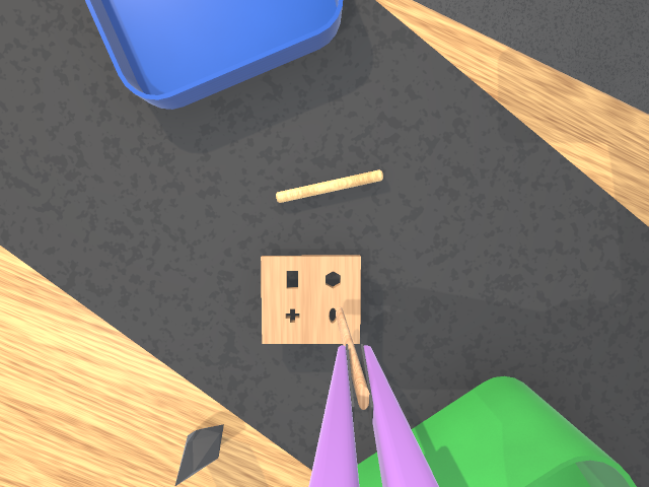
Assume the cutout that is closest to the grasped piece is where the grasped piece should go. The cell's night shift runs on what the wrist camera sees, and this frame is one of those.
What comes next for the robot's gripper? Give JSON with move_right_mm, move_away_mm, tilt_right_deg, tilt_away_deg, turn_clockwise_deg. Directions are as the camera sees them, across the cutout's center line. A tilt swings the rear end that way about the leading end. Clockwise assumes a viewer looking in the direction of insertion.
{"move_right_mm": -4.0, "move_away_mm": 3.8, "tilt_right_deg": -2, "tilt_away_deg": -6, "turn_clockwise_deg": 0}
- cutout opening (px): (333, 315)
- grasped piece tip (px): (339, 313)
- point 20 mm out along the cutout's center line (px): (334, 326)
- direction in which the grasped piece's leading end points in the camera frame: [-0.06, -0.18, 0.98]
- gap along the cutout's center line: 11 mm
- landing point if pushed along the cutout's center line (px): (338, 308)
